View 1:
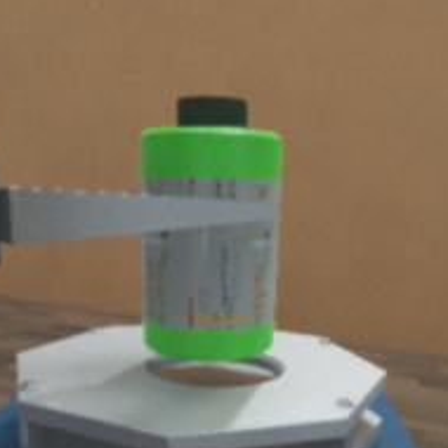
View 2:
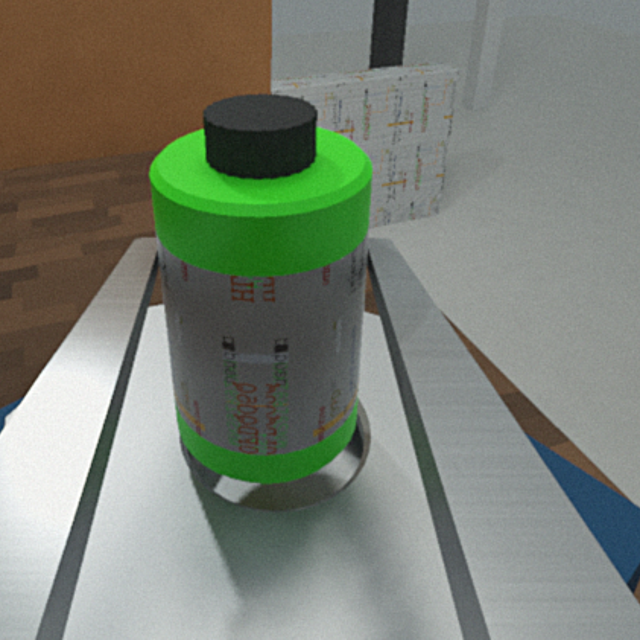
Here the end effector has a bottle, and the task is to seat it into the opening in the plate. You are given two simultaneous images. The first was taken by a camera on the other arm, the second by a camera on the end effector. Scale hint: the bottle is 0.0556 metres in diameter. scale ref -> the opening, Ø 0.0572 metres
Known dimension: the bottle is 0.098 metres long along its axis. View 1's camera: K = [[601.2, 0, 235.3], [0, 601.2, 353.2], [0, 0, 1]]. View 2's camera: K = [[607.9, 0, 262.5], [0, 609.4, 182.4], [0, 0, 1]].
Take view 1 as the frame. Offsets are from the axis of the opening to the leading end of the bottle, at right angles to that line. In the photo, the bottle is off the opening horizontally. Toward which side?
The left side
